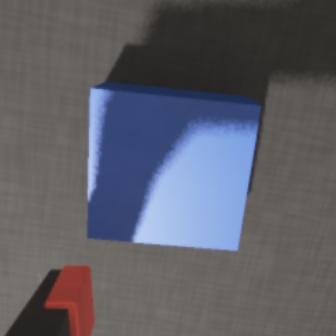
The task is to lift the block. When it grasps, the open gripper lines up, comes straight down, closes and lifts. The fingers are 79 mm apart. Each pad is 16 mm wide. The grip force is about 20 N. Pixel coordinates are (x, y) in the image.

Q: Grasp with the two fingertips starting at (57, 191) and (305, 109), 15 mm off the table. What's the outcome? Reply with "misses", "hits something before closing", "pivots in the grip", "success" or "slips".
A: success
